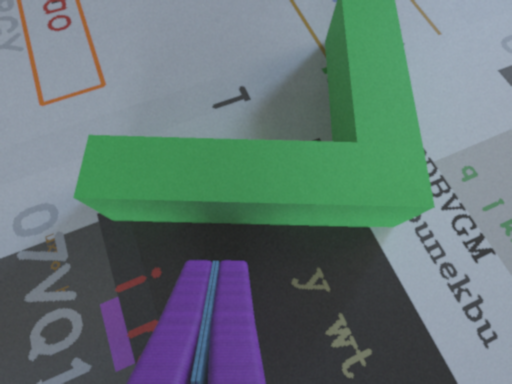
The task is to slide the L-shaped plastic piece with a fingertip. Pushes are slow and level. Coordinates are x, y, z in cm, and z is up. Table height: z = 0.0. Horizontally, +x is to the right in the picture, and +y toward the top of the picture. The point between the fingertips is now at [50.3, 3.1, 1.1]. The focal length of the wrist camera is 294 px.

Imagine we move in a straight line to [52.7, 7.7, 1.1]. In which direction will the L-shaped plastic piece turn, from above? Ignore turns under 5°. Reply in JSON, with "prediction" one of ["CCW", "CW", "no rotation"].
{"prediction": "no rotation"}
